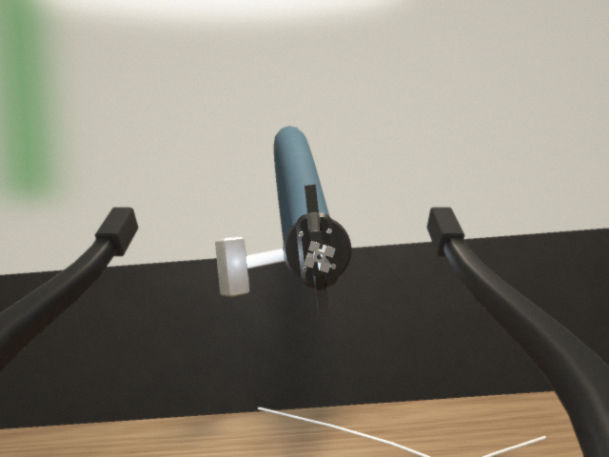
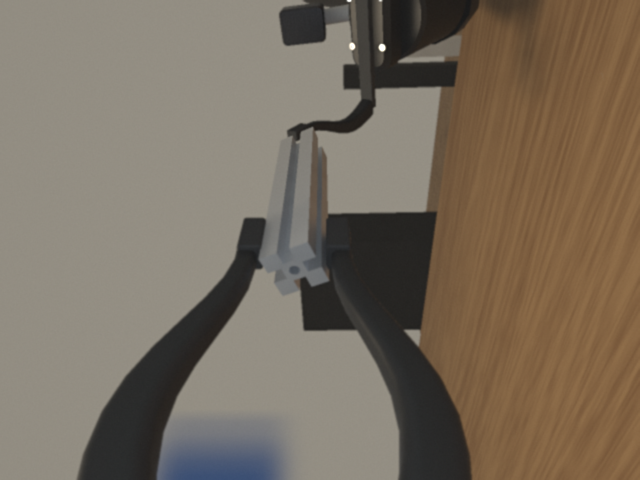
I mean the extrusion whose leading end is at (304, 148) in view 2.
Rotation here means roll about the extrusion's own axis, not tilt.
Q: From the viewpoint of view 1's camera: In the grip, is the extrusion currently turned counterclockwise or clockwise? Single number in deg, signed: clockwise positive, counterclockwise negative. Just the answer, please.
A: +23
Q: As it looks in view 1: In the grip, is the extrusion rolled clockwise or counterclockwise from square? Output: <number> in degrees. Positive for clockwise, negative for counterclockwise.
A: +23
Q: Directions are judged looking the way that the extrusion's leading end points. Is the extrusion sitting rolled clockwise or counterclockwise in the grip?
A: counterclockwise
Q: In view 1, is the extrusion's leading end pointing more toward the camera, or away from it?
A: toward
